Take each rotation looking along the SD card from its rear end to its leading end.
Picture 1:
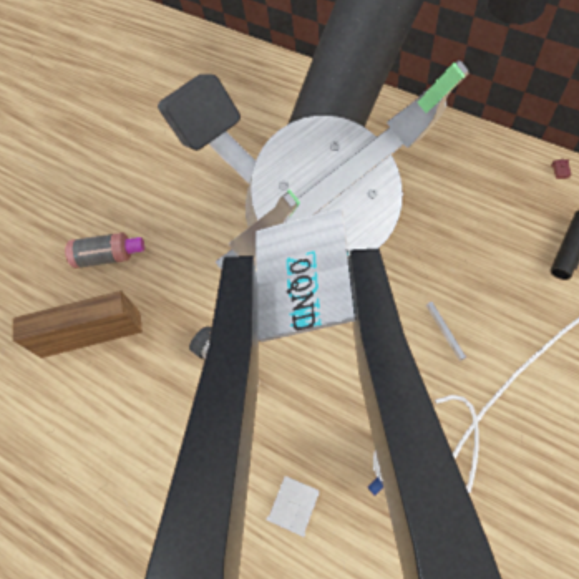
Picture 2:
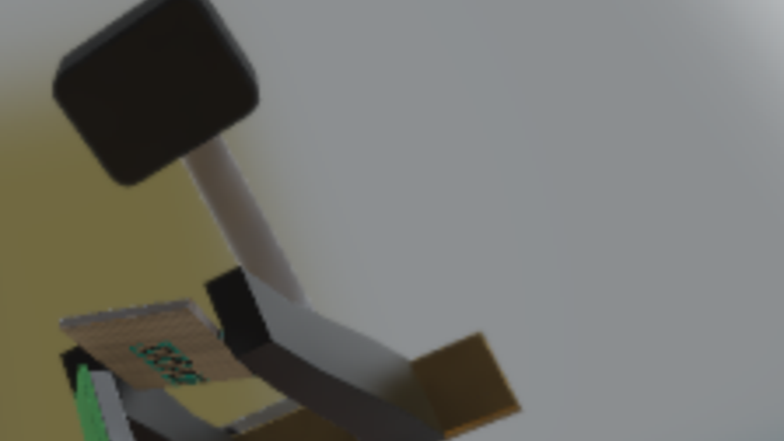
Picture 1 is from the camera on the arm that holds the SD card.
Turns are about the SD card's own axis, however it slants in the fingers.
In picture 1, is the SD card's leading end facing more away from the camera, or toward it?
away
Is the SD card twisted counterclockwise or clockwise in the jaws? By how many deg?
counterclockwise, 20°
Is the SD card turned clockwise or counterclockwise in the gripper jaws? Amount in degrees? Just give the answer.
counterclockwise, 20°
